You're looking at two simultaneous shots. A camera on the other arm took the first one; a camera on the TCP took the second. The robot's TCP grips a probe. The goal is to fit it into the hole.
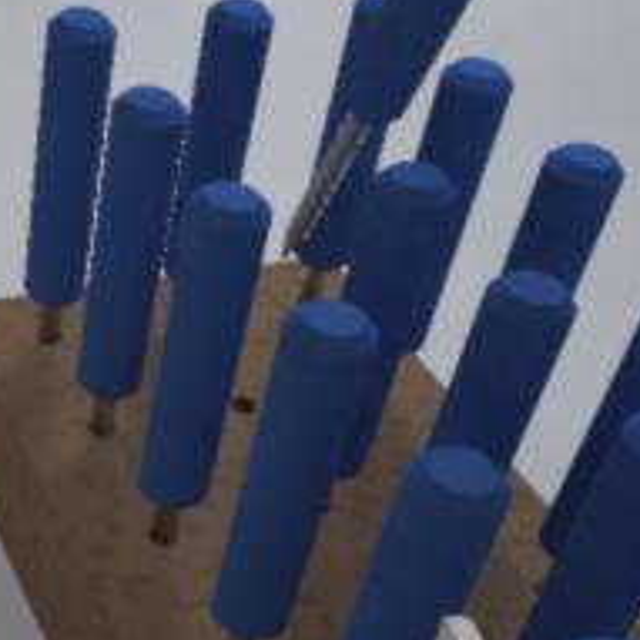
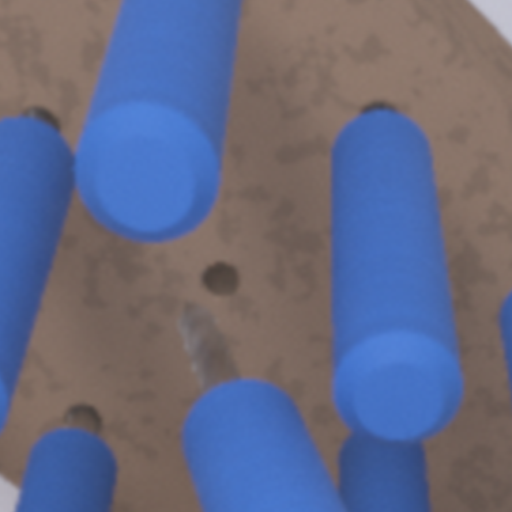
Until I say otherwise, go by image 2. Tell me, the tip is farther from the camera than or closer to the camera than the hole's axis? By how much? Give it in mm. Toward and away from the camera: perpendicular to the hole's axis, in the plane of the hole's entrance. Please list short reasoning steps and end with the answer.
Image 2: tip at (188, 301), hole at (221, 281)
Image 1: tip at (281, 259), hole at (243, 404)
Let g be the gap along the axis, d the offset away from image 2's camera, and s the offset to the right in image 2
s ≈ -3.8 mm
In image 2 it looks 2.7 mm out along the axis: 0.46 g + 0.89 d + 0.02 s = 2.7
In image 1 it looks 28.1 mm out along the axis: 0.8 g - 0.55 d - 0.22 s = 28.1
Solving: g = 26.7 mm, d = -10.7 mm
=> Closer, 10.7 mm

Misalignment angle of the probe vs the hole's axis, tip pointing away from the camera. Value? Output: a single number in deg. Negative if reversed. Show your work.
Tip at (188, 301)
30 mm back along its center line: (235, 418)
If it were straight, that would be at (168, 442)
The difference has a component of 28.4 px closer to the camera
At about 8.35 px/mm, that's 28.4 / 8.35 = 3.4 mm
Its rear end leans asin(3.4 / 30) = 7° that way, so its tip points farther from the camera
=> 7
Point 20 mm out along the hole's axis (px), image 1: (264, 320)
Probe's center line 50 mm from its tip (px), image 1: (419, 13)
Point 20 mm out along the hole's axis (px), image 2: (213, 356)
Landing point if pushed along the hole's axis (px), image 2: (201, 203)
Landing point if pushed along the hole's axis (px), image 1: (254, 372)
